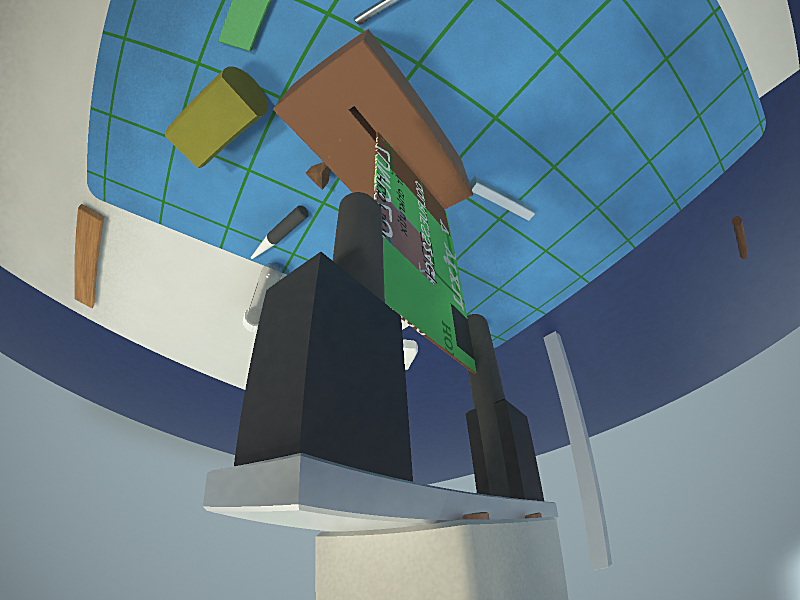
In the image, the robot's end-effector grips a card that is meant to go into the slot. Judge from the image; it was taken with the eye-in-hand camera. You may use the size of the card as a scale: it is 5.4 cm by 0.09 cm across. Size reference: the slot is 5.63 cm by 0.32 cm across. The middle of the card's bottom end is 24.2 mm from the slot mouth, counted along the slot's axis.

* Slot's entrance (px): (386, 150)
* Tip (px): (414, 174)
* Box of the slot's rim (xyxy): [348, 106, 419, 189]
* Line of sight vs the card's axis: 33°
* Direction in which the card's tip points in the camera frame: [-0.04, -0.79, 0.61]
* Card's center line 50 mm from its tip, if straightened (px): (423, 249)
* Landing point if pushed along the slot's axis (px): (411, 150)
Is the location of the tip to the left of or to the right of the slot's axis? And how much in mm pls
Right, 13 mm
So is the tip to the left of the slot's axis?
No
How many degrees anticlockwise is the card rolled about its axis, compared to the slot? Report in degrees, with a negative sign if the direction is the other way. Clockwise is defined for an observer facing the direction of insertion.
2
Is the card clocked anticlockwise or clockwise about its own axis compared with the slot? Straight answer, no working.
Anticlockwise
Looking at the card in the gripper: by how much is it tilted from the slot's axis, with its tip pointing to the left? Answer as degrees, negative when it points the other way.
1
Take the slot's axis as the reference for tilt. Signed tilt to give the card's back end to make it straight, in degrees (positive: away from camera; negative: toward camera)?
-2°
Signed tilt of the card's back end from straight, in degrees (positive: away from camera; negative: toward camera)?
+2°
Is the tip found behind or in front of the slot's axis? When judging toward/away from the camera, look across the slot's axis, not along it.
Behind
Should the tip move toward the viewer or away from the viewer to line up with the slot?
Toward
